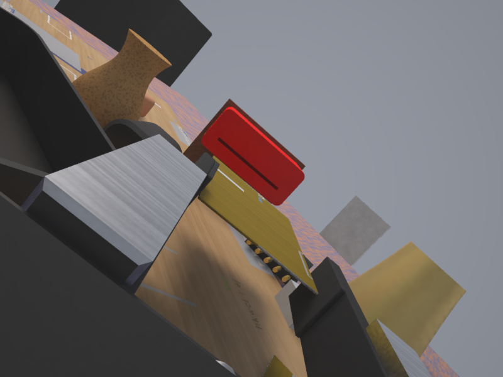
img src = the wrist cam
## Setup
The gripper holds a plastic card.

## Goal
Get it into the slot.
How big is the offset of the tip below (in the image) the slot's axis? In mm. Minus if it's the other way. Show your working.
Tip at (251, 188), slot at (248, 164)
Gap along the axis ≈ 68.1 mm
Pushed straight in, it lands at (248, 165)
Its miss has a component of 0.7 px toward the bottom of the picture
Scale that way ≈ 1.4 px/mm
Offset = 0.7 / 1.4 = 0.5 mm
Answer: 0.5
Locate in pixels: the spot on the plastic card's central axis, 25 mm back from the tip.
(253, 200)
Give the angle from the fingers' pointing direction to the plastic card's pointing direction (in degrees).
3
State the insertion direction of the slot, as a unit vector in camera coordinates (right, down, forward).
[-0.03, -0.24, 0.97]
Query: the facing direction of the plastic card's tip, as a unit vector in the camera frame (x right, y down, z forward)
[-0.04, -0.24, 0.97]
